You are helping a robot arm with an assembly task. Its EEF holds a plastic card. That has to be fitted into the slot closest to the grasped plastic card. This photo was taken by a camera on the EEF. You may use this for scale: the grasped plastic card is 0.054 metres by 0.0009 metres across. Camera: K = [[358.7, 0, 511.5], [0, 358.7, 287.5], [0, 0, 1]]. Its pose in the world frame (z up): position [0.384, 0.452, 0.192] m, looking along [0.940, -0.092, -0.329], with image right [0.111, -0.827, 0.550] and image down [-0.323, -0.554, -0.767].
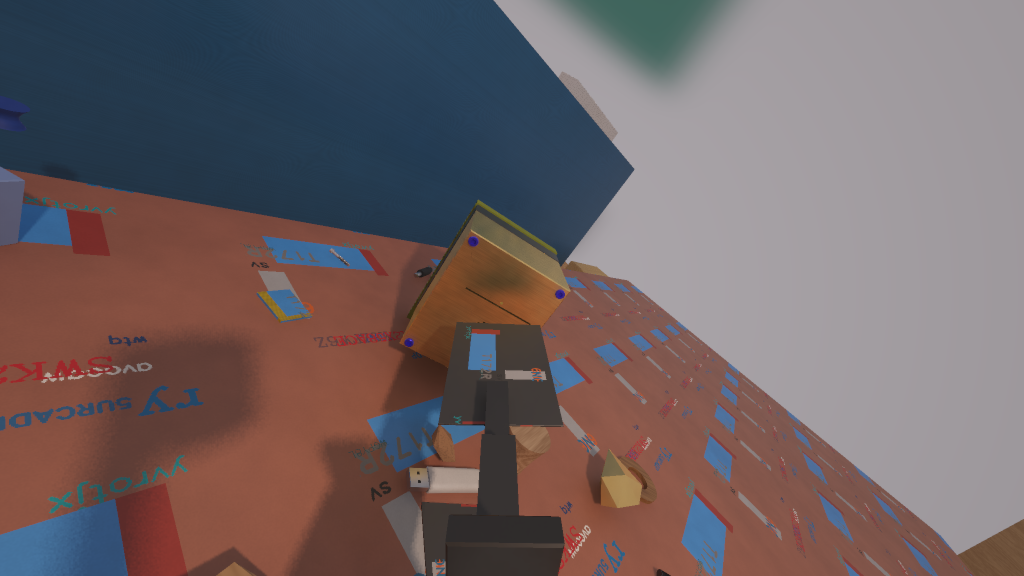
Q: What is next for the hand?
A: Twist the plastic card 29° clockwise, as seen from its tail end. Then guide it straight in.

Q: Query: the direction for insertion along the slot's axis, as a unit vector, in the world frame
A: [0.99, 0.17, 0.00]

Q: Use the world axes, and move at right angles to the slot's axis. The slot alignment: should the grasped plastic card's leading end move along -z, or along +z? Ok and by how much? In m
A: 0.0001 m +z

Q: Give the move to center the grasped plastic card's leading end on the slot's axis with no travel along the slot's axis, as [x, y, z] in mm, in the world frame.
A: [0.0, 0.0, 0.1]
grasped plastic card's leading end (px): (498, 324)
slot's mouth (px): (499, 306)
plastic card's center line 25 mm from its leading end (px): (499, 345)
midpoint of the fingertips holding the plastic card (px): (496, 391)
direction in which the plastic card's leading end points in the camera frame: [-0.05, -0.42, 0.91]
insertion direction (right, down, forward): [-0.03, -0.41, 0.91]
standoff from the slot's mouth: 0.0243 m
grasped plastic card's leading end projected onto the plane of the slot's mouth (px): (498, 306)
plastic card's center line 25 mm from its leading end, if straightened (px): (498, 345)
